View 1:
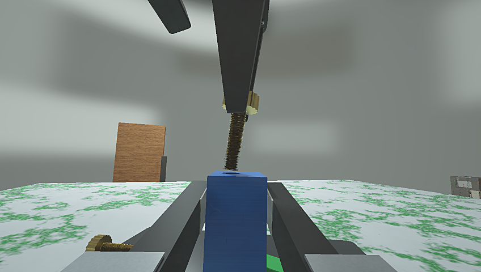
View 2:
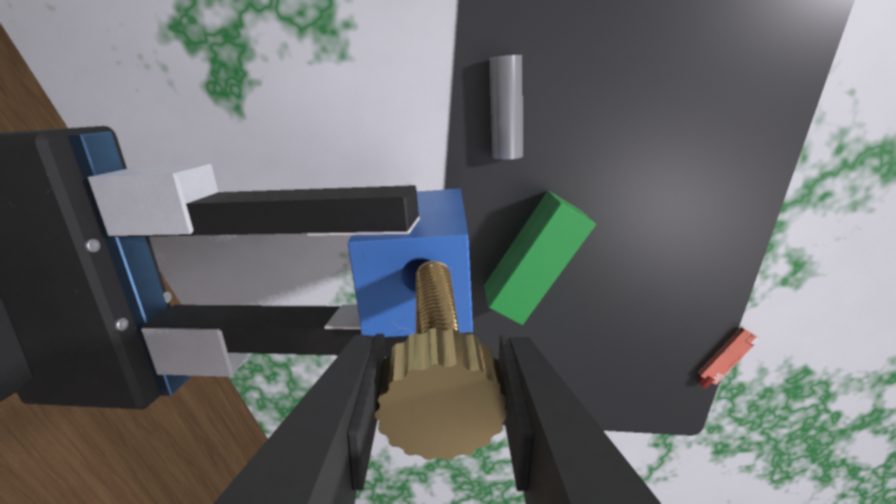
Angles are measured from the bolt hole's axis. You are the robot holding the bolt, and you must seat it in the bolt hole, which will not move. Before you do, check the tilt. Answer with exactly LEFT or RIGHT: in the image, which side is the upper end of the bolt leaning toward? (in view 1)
RIGHT

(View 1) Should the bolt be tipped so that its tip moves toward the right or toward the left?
Its tip should move toward the right.

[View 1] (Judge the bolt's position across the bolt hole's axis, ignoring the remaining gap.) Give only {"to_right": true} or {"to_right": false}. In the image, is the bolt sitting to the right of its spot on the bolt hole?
{"to_right": false}

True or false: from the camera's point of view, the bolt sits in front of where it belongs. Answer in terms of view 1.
False

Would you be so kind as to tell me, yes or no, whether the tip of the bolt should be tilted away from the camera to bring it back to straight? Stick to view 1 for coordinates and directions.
Yes

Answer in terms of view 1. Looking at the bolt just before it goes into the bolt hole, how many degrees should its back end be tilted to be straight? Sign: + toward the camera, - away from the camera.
+3°
